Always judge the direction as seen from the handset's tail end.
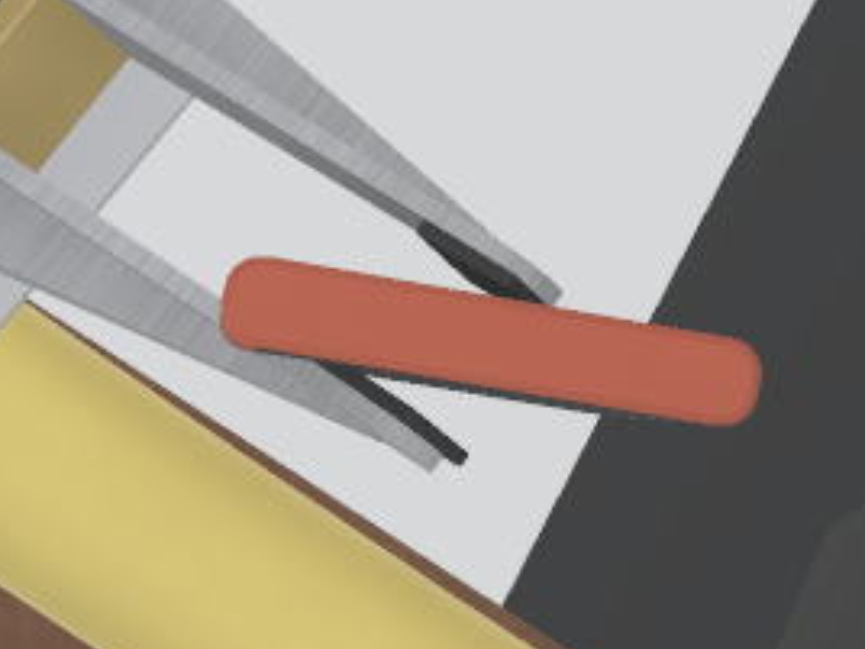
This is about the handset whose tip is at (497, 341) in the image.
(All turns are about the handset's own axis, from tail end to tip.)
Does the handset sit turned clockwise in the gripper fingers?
yes
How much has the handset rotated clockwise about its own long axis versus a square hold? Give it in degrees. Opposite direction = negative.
26.1
